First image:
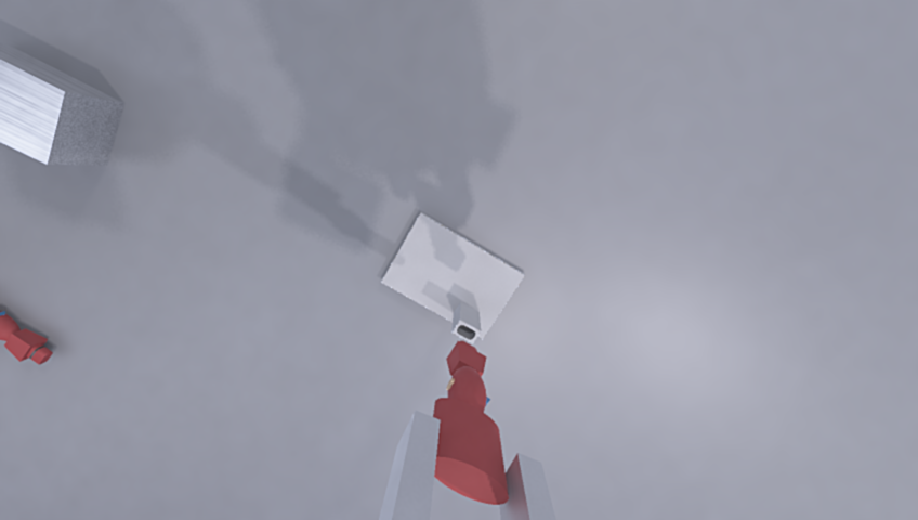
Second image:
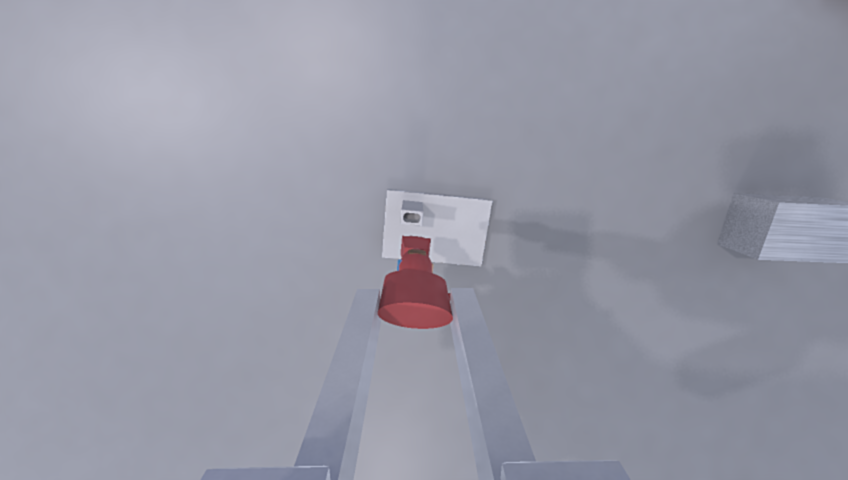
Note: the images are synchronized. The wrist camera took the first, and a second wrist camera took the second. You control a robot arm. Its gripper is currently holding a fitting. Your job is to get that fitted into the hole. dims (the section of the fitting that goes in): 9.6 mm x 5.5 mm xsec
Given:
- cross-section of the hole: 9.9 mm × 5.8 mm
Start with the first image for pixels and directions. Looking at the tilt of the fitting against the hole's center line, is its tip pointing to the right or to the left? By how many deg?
Left, 0.4 degrees

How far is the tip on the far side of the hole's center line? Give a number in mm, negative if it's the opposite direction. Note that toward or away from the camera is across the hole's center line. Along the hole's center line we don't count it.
-5.1

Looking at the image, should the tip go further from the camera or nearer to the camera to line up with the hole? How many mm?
Further, 5.1 mm

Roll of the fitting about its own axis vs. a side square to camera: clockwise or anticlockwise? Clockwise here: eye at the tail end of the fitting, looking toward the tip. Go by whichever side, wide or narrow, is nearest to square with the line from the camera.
Clockwise
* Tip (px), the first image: (466, 348)
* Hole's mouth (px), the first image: (466, 332)
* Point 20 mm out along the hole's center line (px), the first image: (466, 350)
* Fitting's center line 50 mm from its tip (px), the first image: (467, 424)
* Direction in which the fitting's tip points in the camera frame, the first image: [0.01, -0.23, 0.97]
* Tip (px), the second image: (415, 241)
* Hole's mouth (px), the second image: (411, 217)
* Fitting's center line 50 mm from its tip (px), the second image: (415, 285)
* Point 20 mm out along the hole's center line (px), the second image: (411, 227)
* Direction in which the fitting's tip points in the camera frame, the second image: [-0.02, -0.32, 0.95]
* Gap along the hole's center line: 28.2 mm
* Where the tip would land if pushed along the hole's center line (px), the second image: (415, 225)
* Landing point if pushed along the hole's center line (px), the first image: (466, 322)

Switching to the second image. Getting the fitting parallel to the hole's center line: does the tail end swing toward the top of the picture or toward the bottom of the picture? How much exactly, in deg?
Up, 0.4 degrees
